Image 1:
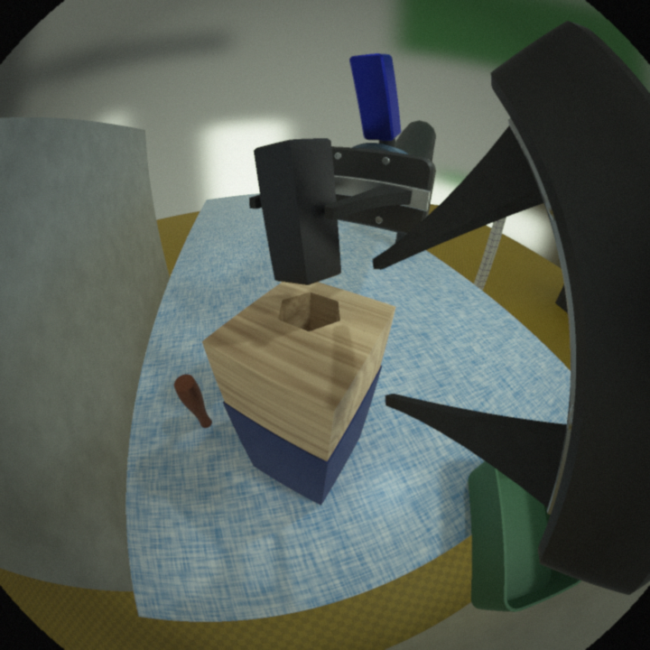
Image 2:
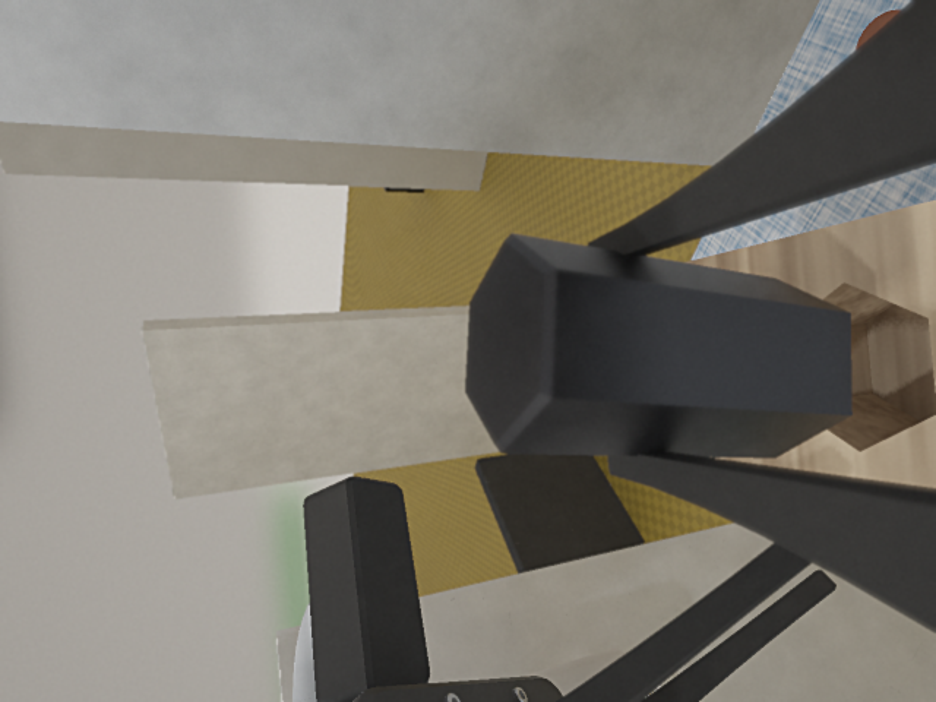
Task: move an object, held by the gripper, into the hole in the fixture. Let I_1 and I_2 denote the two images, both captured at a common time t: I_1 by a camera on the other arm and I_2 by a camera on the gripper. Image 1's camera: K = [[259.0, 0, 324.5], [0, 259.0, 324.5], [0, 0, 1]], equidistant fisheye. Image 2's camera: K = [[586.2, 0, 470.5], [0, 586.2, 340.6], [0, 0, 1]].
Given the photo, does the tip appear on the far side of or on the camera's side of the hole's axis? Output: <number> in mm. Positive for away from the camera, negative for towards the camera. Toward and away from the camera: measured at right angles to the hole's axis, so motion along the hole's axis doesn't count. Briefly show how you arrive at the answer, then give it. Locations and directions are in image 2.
Image 2: tip at (779, 367), hole at (851, 366)
Image 1: tip at (308, 271), hole at (309, 309)
Let g be the gap along the axis, d the offset away from image 2's camera, and s the offset downward in image 2
s ≈ -1.6 mm
In image 2 it looks 11.9 mm out along the axis: 0.58 g + 0.81 d + 0.01 s = 11.9
In image 1 it looks 18.9 mm out along the axis: 0.82 g - 0.52 d - 0.25 s = 18.9
Solving: g = 21.9 mm, d = -1.0 mm
So: -1.0
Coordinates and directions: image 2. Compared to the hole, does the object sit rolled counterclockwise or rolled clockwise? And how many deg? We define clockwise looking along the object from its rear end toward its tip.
Counterclockwise, 1°
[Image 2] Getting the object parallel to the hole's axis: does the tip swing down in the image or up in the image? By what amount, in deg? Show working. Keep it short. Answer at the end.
Tip at (779, 367)
50 mm back along its center line: (559, 346)
If it were straight, that would be at (560, 391)
The difference has a component of 44.6 px up in the image
At about 6.01 px/mm, that's 44.6 / 6.01 = 7.4 mm
Its rear end leans asin(7.4 / 50) = 9° that way, so its tip points down in the image
So: Up, 9°
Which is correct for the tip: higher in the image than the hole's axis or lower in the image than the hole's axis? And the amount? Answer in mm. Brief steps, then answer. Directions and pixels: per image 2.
Tip at (779, 367), hole at (851, 366)
Gap along the axis ≈ 22.0 mm
Pushed straight in, it lands at (855, 358)
Its miss has a component of 7.6 px up in the image
Scale that way ≈ 4.74 px/mm
Offset = 7.6 / 4.74 = 1.6 mm
So: Higher, 1.6 mm
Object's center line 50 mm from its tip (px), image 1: (295, 167)
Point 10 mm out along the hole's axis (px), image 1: (309, 293)
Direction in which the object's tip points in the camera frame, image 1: [0.09, 0.82, 0.56]
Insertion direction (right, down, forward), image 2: [0.93, -0.06, 0.37]
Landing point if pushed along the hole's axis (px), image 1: (307, 307)
